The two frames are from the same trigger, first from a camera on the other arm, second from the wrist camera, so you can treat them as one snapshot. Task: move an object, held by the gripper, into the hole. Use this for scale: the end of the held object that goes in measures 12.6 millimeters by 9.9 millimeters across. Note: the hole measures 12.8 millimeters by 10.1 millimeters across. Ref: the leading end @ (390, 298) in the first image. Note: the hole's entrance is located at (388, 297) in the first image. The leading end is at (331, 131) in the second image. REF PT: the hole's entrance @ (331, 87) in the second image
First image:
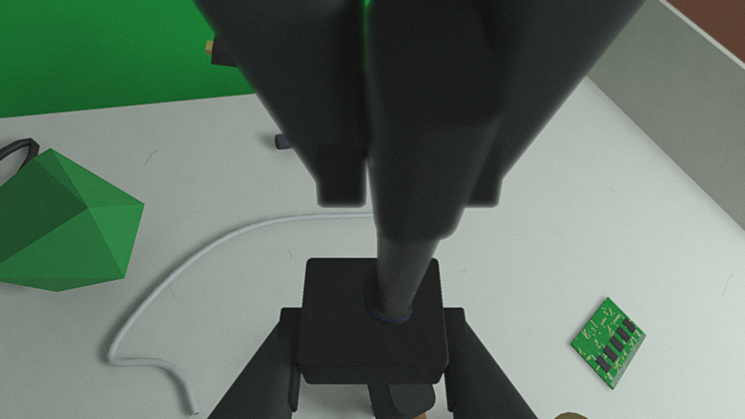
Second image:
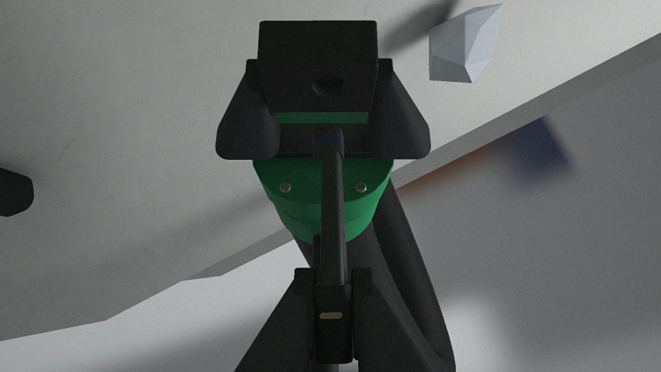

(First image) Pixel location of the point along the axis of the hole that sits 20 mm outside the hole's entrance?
(390, 259)

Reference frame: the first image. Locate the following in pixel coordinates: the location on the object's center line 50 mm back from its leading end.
(410, 177)

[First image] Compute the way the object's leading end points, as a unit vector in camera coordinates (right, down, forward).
[-0.02, 0.50, 0.87]

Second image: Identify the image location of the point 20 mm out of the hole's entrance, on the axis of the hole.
(331, 143)

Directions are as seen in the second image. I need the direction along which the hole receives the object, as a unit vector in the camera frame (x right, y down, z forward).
[0.00, -0.96, 0.29]

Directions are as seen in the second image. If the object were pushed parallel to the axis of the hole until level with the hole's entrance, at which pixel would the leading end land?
(331, 96)

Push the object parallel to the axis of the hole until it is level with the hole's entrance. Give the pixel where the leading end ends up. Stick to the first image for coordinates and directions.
(388, 320)

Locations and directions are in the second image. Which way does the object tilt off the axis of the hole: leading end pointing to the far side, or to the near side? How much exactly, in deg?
Near side, 6.5°

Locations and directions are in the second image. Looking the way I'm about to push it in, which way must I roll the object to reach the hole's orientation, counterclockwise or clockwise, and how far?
Clockwise, 6.3°.

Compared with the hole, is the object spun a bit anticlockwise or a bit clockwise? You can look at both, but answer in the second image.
anticlockwise

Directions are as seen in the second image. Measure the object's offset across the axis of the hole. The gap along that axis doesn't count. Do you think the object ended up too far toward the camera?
No

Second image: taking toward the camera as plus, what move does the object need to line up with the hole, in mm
+6 mm
